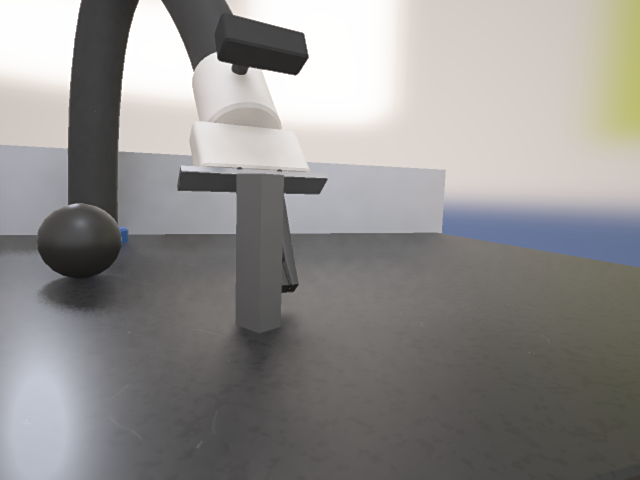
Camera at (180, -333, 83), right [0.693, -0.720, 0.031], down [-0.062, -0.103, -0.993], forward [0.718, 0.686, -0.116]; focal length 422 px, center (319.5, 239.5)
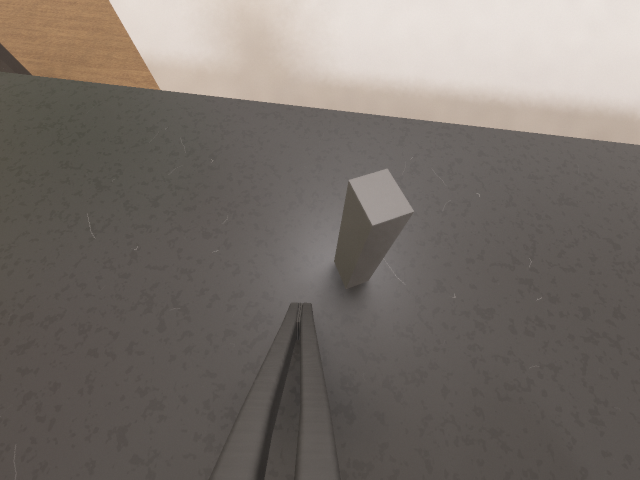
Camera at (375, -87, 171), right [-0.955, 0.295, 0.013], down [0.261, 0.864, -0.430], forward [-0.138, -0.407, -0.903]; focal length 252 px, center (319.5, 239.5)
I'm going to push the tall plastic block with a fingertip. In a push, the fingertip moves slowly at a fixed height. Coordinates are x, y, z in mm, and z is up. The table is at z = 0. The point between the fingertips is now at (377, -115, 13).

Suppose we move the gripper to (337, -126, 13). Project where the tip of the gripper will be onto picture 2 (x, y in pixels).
(355, 276)

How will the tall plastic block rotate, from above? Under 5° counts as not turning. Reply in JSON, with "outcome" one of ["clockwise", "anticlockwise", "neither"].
{"outcome": "anticlockwise"}
